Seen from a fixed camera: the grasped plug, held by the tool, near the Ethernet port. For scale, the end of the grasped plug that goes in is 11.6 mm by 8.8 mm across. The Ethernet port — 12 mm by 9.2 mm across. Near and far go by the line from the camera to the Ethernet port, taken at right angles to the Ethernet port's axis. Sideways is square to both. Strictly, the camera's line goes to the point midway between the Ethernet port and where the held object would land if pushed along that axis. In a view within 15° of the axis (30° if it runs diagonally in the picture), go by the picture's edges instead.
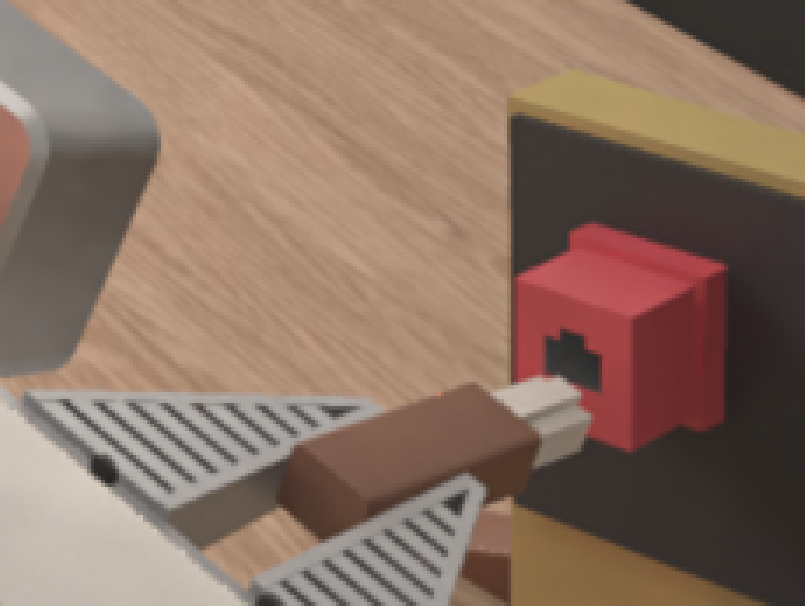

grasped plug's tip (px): (560, 412)
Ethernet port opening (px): (572, 364)
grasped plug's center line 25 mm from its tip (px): (455, 452)
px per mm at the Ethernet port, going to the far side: 4.4
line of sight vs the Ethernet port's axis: 46°
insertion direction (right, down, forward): [0.66, -0.29, 0.69]
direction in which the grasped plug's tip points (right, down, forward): [0.66, -0.19, 0.73]
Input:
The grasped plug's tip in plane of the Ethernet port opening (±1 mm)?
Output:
no
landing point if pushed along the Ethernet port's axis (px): (590, 397)
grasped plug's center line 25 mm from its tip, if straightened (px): (455, 468)
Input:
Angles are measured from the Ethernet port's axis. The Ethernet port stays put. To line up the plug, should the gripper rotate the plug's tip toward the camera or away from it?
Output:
Rotate the tip 4° toward the camera.
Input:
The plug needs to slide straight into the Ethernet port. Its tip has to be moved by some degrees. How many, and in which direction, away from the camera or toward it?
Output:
4 degrees, toward the camera.
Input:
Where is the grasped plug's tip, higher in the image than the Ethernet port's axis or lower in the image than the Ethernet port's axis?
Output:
lower
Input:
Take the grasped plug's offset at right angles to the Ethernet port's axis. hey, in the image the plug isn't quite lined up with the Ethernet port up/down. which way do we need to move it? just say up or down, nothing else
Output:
up
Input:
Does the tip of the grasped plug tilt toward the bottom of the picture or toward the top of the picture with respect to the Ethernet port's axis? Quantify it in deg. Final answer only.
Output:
down, 5°
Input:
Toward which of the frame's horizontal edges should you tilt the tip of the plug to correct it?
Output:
Toward the top edge
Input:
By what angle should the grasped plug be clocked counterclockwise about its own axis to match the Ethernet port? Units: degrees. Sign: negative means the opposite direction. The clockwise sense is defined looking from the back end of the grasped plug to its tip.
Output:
+18
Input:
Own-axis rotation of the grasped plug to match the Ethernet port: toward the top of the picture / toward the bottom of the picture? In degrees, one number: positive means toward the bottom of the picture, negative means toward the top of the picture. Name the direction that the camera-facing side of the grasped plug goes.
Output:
-18
